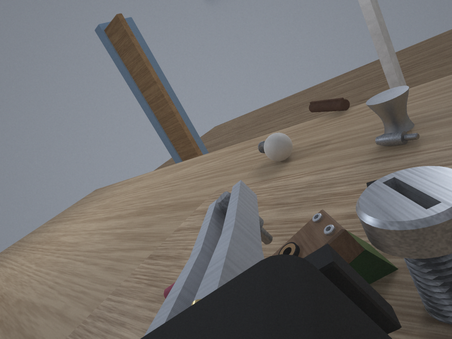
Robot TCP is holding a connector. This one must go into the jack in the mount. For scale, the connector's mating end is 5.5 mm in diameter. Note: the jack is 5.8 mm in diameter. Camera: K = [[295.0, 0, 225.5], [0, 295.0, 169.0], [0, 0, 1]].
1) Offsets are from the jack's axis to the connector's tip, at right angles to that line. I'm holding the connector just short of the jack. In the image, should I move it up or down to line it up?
up

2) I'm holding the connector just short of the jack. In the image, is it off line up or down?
down
